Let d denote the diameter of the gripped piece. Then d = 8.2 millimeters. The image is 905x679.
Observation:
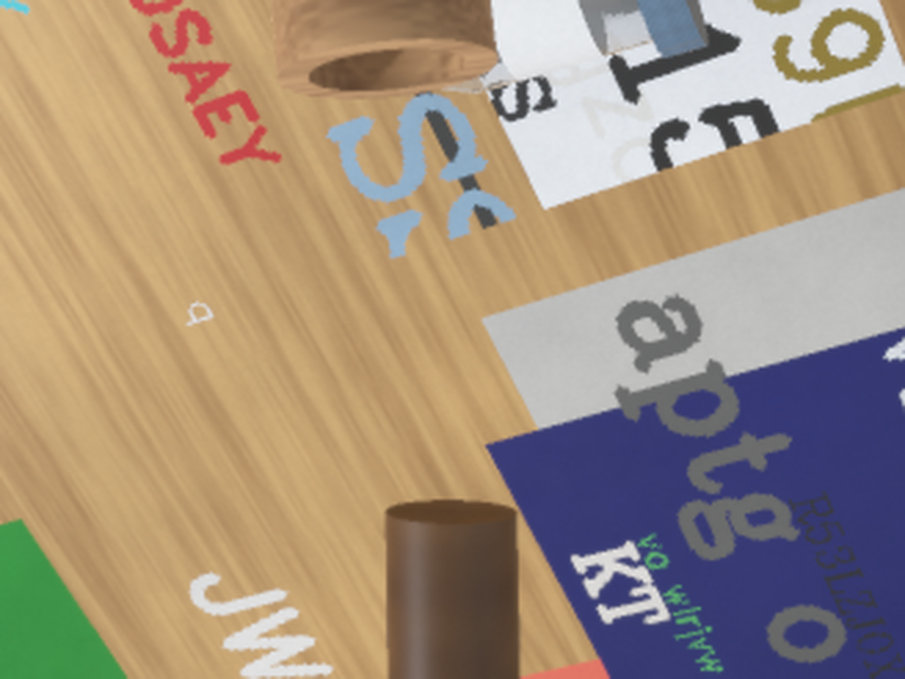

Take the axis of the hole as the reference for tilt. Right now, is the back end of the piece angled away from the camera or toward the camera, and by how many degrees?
Away from the camera, 10.0 degrees
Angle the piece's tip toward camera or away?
away
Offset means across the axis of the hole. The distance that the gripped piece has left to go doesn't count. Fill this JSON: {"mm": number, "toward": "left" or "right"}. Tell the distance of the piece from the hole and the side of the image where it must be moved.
{"mm": 1.2, "toward": "left"}
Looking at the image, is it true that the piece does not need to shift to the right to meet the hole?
Yes
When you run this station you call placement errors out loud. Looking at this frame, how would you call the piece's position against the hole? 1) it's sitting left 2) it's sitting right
2
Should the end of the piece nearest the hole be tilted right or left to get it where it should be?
left
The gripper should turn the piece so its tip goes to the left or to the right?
So the tip goes to the left.
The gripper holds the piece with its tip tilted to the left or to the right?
The tip is tilted to the right.
